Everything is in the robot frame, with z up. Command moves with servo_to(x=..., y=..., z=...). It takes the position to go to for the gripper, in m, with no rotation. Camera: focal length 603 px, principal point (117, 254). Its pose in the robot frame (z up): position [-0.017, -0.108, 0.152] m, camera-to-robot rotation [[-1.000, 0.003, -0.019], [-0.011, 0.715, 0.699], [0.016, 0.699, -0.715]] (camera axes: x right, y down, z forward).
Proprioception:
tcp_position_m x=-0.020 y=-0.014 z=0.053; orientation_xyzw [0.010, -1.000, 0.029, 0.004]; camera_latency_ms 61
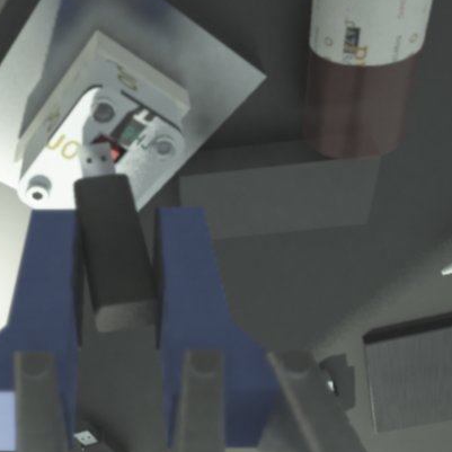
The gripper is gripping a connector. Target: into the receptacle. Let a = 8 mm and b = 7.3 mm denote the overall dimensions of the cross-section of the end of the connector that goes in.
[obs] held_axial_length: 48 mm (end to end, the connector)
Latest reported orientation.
[0.010, -1.000, 0.029, 0.004]
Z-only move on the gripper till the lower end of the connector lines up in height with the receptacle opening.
servo_to(x=-0.020, y=-0.014, z=0.052)
